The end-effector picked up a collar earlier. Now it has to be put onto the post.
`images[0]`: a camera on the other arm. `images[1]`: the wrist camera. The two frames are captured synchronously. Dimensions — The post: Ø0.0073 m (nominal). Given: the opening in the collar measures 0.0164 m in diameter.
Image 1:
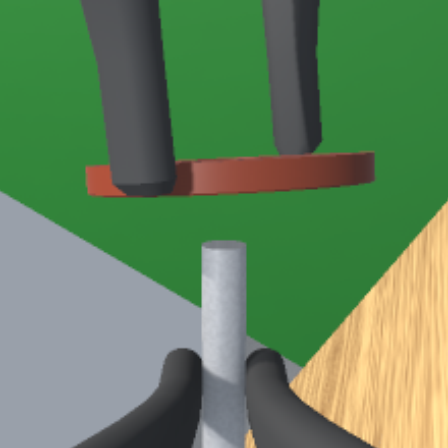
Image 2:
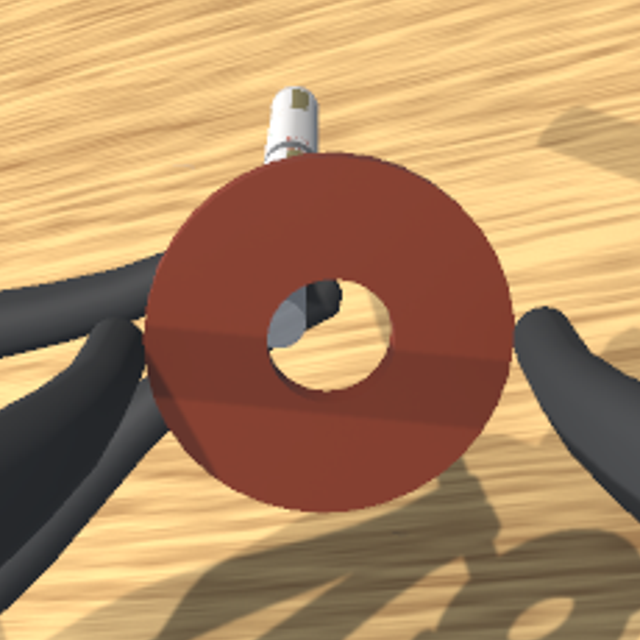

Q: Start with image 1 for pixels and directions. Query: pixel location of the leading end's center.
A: (231, 187)
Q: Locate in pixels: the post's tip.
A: (224, 244)
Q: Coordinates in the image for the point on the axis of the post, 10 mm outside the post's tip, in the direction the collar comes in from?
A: (224, 182)
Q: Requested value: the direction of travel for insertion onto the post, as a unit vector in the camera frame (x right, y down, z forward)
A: [0.00, 0.95, 0.30]
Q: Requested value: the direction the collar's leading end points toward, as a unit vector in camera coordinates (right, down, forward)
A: [0.05, 0.98, 0.19]
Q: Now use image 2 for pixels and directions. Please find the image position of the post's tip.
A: (279, 324)
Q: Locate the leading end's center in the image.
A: (328, 331)
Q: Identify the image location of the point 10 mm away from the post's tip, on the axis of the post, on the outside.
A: (277, 353)
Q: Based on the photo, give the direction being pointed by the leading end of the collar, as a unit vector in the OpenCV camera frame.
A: [-0.09, -0.25, 0.96]
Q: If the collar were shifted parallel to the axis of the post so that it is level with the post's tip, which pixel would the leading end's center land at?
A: (327, 308)
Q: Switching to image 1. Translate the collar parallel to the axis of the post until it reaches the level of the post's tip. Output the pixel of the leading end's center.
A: (231, 235)
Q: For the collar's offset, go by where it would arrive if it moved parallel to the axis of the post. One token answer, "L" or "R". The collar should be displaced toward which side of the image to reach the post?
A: L
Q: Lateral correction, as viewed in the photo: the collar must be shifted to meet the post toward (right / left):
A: Left
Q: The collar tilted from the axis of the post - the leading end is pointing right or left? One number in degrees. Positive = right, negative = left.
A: 2.8
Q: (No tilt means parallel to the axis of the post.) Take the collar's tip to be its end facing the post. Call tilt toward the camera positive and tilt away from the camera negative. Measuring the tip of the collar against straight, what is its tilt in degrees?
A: +6.6°
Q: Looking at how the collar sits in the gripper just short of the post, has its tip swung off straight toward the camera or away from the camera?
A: Its tip has swung 6.6° toward the camera.
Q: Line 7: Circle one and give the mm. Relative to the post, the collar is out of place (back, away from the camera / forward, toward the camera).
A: Back, away from the camera, 7.0 mm
